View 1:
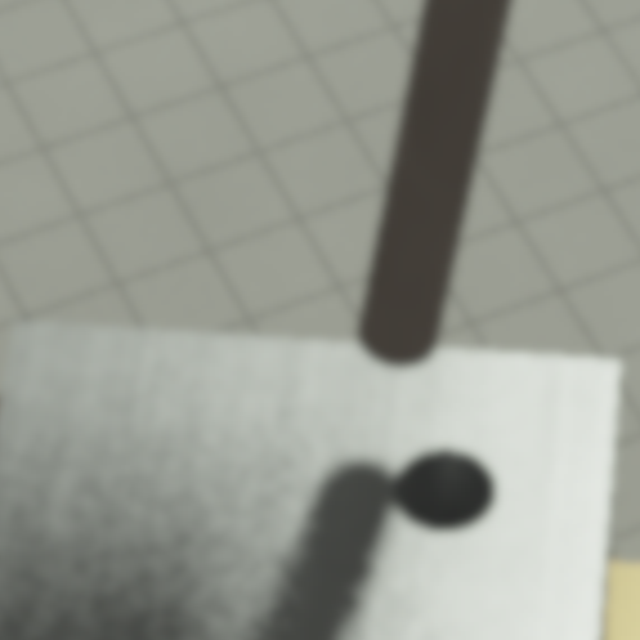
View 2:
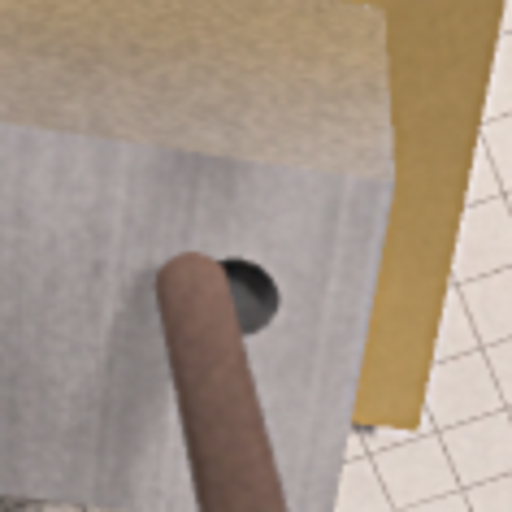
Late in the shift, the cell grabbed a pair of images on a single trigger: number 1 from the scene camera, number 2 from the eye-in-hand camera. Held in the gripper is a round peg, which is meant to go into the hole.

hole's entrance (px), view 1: [445, 490]
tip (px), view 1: [397, 337]
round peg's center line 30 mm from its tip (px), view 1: [465, 13]
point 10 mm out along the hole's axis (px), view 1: [445, 398]
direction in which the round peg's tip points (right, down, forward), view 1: [-0.19, 0.72, 0.67]
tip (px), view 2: [191, 285]
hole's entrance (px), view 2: [235, 298]
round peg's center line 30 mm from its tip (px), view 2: [234, 475]
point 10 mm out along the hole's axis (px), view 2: [230, 358]
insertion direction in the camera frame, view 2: [-0.04, -0.56, 0.83]
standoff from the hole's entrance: 9 mm
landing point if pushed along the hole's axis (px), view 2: [197, 231]
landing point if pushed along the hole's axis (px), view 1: [397, 423]
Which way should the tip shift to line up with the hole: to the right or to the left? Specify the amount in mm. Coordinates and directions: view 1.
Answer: right, 3 mm
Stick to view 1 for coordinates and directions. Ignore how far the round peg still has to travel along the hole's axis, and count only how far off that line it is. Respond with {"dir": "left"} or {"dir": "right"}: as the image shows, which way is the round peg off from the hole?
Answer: {"dir": "left"}
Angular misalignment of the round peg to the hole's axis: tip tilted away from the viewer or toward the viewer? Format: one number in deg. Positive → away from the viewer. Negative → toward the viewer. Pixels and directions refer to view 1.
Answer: -3.8
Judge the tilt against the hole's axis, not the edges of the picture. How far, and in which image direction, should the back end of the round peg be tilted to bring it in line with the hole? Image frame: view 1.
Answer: 8.2° to the left
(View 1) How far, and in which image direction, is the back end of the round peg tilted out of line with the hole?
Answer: 8.2° to the right
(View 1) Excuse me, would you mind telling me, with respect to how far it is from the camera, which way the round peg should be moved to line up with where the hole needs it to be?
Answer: Nearer the camera
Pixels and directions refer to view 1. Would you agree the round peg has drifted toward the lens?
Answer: No
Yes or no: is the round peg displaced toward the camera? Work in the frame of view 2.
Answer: Yes
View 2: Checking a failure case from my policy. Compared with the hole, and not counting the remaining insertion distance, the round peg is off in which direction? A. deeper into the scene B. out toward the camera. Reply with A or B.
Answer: B
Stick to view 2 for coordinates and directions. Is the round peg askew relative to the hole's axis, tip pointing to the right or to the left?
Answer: left
